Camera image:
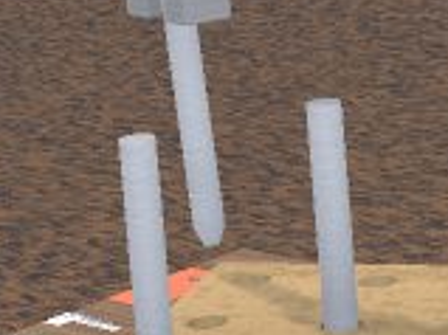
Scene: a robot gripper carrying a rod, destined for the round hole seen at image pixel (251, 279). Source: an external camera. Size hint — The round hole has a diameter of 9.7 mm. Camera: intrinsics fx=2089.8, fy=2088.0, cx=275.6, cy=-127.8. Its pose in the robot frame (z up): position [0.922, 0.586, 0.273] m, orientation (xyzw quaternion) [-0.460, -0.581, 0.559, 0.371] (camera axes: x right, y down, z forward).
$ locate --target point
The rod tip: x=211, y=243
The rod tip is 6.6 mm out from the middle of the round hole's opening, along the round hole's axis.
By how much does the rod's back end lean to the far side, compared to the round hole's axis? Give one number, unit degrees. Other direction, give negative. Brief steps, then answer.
If it were straight, the rod would be seen about 74° from end-on
It's seen about 77° from end-on
Its back end leans 77 - 74 = 3° to the far side, so its leading end points to the near side
Answer: 3

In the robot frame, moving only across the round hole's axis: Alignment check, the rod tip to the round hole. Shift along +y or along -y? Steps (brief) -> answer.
Move right ≈ 9.0 mm, along [-0.35, 0.94, 0.00]
Move to the far side ≈ -12.3 mm, along [-0.94, -0.35, 0.00]
y: 9.0 × 0.94 + -12.3 × -0.35 = 12.8 mm
Answer: +y

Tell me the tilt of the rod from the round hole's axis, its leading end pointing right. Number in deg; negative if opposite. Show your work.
Leading end at x=211, y=243
50 mm back along its center line: x=184, y=48
If it were straight, that would be at x=194, y=48
The difference has a component of 10.7 px left
At about 4.01 px/mm, that's 10.7 / 4.01 = 2.7 mm
Its back end leans asin(2.7 / 50) = 3° that way, so its leading end points right
Answer: 3

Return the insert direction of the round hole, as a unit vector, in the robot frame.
[0.00, 0.00, -1.00]

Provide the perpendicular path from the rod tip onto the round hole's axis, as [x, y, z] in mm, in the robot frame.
[8.5, 12.6, 0.0]

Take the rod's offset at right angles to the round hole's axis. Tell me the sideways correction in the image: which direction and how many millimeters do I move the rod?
Right, 9.0 mm

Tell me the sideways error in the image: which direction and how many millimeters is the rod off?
Left, 9.0 mm

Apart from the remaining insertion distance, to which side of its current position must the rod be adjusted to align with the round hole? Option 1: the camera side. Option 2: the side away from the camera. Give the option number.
1

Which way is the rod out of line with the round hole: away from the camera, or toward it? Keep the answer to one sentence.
It is out of line away from the camera.
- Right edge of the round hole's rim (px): x=270, y=278
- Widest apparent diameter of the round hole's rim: 39 px
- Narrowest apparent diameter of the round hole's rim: 11 px
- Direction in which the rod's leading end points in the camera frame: [0.14, 0.99, 0.06]
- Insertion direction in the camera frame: [0.08, 0.99, 0.10]
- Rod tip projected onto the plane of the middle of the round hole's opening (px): x=214, y=269
